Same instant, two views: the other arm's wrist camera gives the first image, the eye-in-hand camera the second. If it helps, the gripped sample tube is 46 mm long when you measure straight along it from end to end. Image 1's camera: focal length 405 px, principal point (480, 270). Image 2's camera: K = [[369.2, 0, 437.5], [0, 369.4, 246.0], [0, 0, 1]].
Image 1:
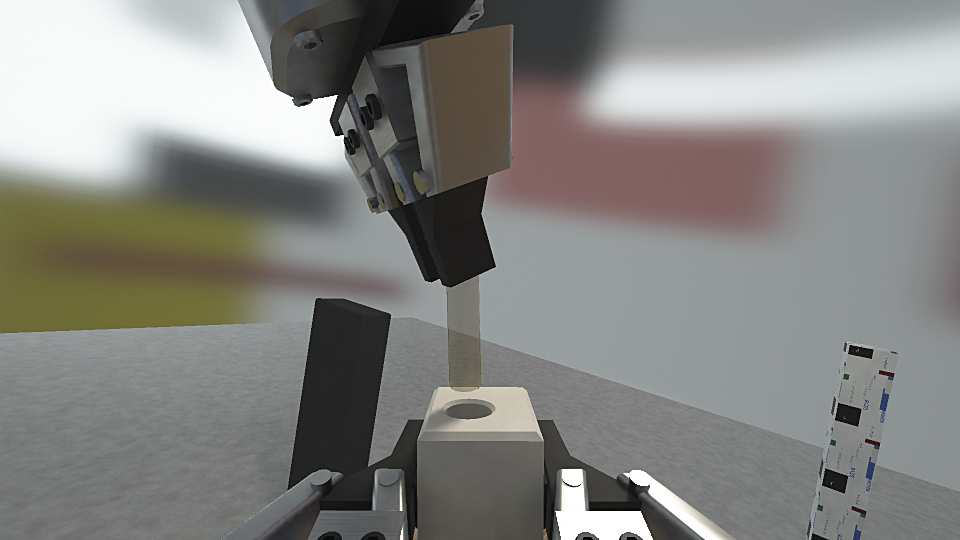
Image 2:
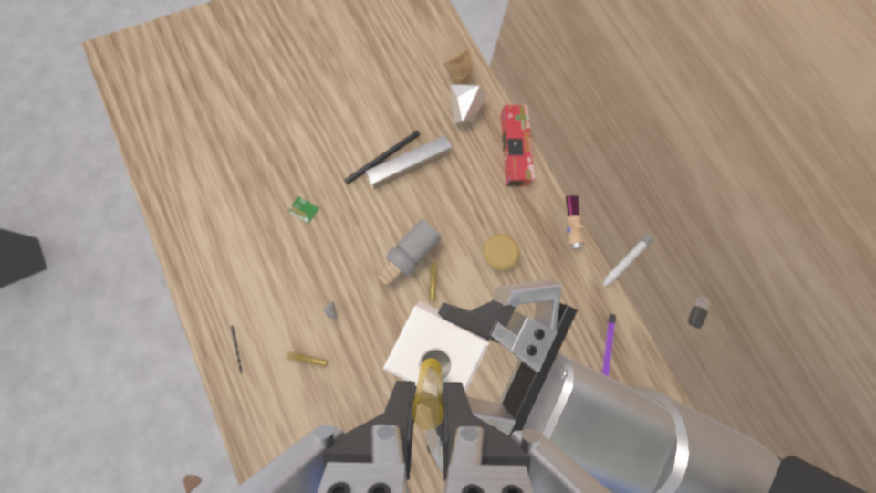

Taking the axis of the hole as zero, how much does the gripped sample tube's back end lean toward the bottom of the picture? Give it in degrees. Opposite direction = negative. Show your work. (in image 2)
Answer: Tip at (431, 368)
30 mm back along its center line: (429, 394)
If it were straight, that would be at (428, 391)
The difference has a component of 3.1 px toward the bottom of the picture
At about 3.25 px/mm, that's 3.1 / 3.25 = 1.0 mm
Its back end leans asin(1.0 / 30) = 2° that way, so its tip points toward the top of the picture
So: 2
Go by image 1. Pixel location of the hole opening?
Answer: (468, 408)
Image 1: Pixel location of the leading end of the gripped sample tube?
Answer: (465, 386)
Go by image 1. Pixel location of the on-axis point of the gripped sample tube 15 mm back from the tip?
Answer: (464, 332)
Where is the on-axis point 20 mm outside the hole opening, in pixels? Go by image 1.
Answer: (468, 334)
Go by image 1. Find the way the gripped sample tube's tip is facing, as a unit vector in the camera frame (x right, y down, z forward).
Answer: [0.02, 1.00, 0.06]
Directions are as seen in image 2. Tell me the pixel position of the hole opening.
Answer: (436, 365)
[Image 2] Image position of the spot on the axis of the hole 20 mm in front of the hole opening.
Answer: (435, 378)
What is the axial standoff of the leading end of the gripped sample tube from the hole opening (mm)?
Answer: 5.3
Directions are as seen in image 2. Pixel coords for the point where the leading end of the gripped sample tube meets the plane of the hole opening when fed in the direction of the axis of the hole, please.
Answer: (431, 365)
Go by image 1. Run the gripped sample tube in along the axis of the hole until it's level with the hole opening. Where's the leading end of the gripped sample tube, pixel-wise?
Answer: (465, 405)
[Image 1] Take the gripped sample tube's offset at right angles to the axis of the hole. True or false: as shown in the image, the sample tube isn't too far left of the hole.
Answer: False
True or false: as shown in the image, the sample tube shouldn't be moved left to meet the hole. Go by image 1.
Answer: True
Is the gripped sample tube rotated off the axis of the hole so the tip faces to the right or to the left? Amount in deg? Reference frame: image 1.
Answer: 1 degree right
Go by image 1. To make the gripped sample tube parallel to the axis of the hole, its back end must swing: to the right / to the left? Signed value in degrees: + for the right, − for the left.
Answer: 1
